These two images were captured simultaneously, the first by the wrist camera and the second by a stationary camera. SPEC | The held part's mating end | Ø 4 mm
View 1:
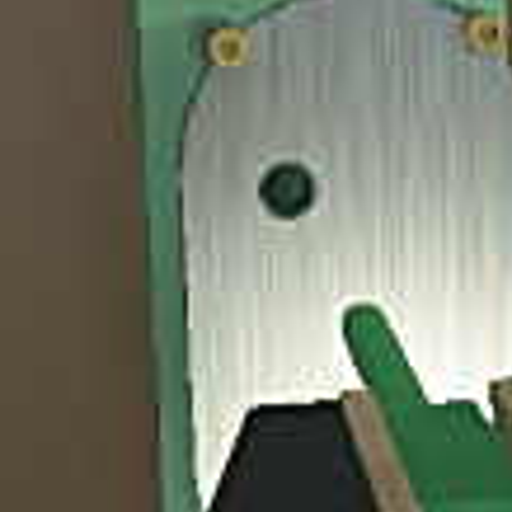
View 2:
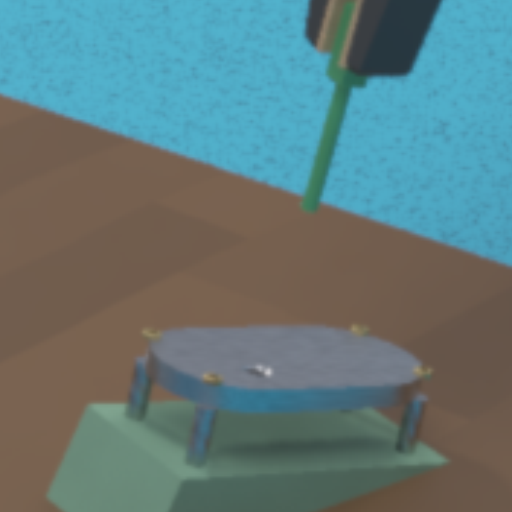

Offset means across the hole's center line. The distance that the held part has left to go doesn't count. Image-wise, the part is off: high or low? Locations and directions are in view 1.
Low
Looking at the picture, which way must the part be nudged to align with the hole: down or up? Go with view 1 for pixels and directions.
Up
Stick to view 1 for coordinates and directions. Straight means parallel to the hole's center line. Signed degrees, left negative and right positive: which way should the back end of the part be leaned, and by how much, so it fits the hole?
+4.2°
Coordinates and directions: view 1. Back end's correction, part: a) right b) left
a
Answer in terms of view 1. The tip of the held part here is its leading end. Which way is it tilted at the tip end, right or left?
right
